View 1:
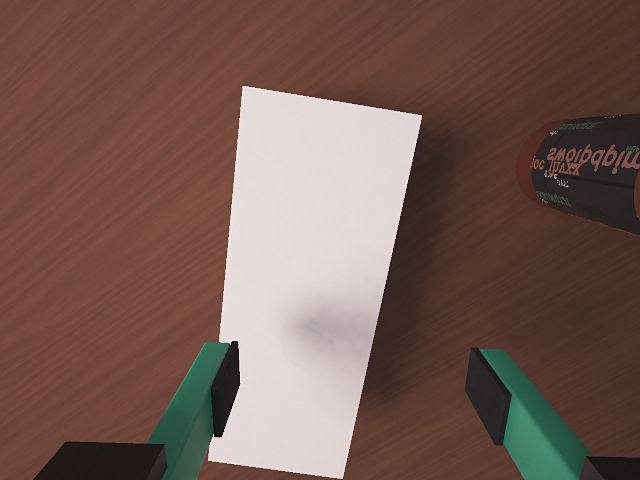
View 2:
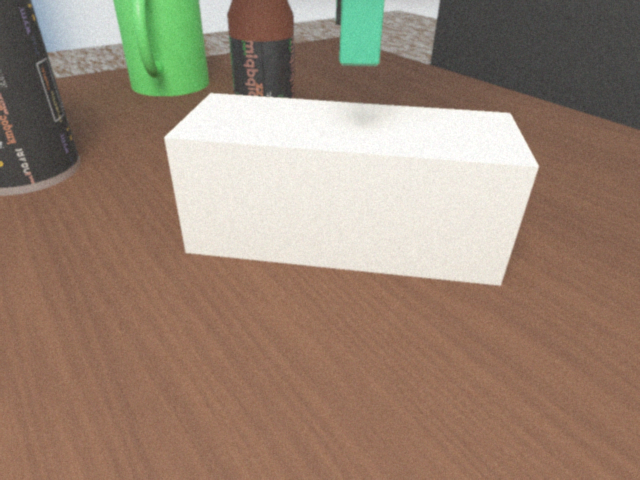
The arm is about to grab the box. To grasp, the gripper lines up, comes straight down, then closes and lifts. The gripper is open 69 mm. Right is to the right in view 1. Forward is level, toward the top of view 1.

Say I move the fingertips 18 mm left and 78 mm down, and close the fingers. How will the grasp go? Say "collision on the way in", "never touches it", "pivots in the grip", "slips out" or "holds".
holds

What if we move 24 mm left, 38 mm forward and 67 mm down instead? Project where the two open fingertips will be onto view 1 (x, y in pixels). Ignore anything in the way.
(216, 201) and (368, 204)

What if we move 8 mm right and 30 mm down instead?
(279, 316) and (460, 321)

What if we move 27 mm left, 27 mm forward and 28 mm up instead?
(75, 329) and (401, 337)
